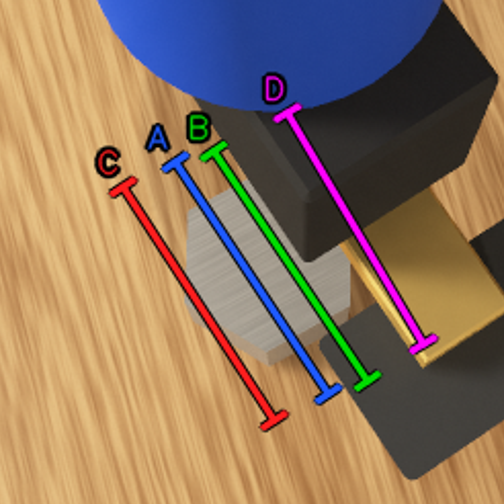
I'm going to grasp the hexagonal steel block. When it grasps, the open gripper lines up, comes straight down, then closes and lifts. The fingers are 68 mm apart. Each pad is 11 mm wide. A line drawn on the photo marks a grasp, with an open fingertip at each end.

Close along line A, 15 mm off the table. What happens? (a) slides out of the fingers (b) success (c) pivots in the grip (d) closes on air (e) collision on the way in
b
